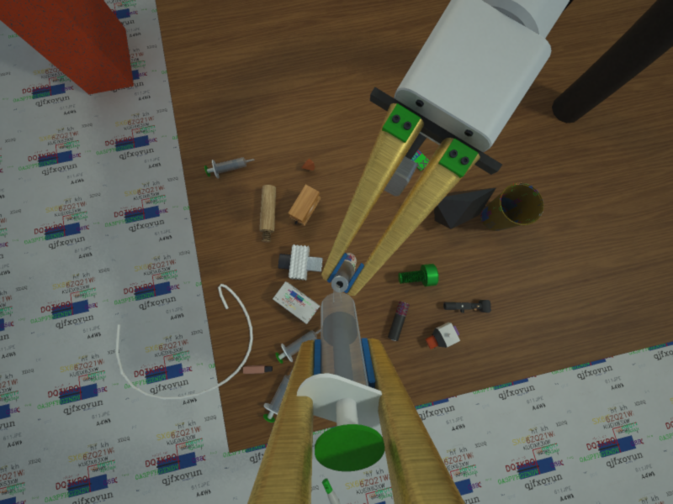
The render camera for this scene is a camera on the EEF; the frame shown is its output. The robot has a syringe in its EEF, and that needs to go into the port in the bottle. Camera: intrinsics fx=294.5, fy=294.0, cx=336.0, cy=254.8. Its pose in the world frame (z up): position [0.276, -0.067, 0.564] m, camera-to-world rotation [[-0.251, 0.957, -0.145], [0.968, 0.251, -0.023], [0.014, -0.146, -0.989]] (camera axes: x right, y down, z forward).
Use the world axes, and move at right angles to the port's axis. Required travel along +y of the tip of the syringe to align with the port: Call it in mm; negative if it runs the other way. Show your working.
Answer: Move right ≈ -0.1 mm, along [-0.23, 0.97, 0.10]
Move down in the image ≈ 3.8 mm, along [0.93, 0.25, -0.26]
y: -0.1 × 0.97 + 3.8 × 0.25 = 0.9 mm
=> 0.9
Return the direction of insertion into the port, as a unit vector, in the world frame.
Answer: [-0.28, 0.03, -0.96]
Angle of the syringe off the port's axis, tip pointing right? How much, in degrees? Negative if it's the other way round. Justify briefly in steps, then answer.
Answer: Tip at (336, 287)
50 mm back along its center line: (341, 354)
If it were straight, that would be at (324, 316)
The difference has a component of 16.2 px right
At about 2.52 px/mm, that's 16.2 / 2.52 = 6.4 mm
Its back end leans asin(6.4 / 50) = 7° that way, so its tip points left
=> -7
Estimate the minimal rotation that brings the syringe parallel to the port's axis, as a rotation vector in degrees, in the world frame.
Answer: [11, -17, -4]
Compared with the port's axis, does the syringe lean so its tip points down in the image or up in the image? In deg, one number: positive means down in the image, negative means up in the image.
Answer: -20
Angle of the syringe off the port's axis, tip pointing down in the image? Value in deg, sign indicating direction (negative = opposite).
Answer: -20
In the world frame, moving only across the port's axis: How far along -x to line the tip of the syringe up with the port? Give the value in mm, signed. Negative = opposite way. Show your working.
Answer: Move right ≈ -0.1 mm, along [-0.23, 0.97, 0.10]
Move down in the image ≈ 3.8 mm, along [0.93, 0.25, -0.26]
x: -0.1 × -0.23 + 3.8 × 0.93 = 3.6 mm
=> -3.6
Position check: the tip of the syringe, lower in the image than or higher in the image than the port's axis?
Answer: higher
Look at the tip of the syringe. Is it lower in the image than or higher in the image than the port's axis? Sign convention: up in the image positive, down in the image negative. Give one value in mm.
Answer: 3.8
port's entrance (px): (339, 284)
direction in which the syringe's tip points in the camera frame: [-0.04, -0.45, 0.89]
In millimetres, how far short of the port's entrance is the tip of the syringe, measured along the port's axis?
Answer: Hard to tell when looking along the axis: probably 19 to 39 mm. A side view would help.
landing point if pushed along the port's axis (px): (339, 278)
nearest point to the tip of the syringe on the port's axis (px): (336, 293)
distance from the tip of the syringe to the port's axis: 3.8 mm
